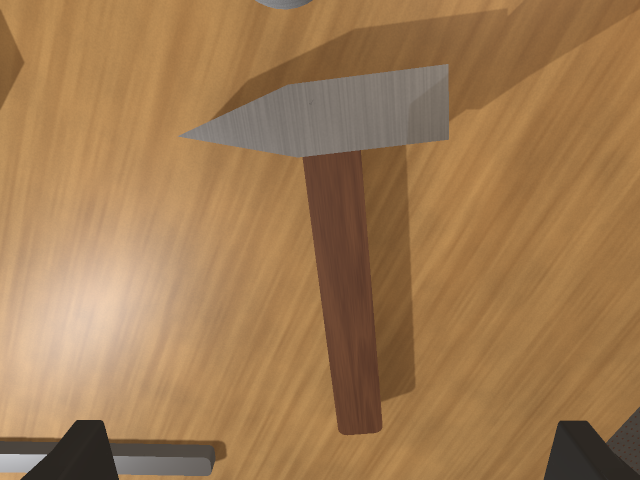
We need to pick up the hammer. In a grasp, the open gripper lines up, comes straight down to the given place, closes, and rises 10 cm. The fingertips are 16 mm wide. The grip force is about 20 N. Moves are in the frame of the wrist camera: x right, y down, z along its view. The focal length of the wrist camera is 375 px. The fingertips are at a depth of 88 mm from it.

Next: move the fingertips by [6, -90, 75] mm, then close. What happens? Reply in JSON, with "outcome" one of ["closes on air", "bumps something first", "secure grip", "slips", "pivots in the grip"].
{"outcome": "bumps something first"}

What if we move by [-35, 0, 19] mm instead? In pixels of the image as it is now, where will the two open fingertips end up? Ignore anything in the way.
[28, 412] and [384, 413]

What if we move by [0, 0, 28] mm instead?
[162, 399] and [493, 399]

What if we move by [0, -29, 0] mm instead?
[112, 326] and [549, 325]

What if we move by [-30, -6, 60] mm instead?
[120, 349] and [378, 348]
